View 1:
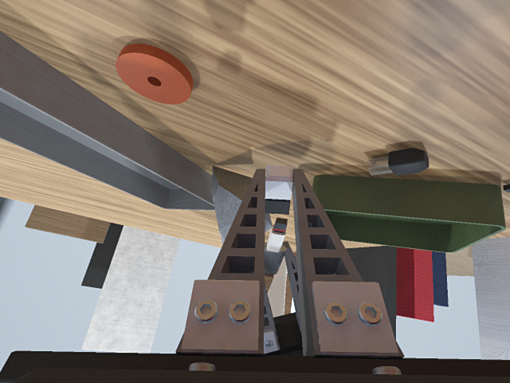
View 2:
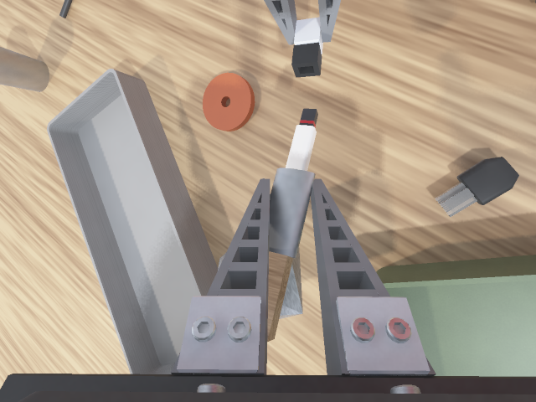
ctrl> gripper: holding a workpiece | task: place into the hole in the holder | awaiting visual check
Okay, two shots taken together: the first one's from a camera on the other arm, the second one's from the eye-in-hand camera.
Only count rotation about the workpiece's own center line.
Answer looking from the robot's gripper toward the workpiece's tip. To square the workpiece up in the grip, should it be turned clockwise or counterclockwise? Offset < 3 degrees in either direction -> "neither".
clockwise

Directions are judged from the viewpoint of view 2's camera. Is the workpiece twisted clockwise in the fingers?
no
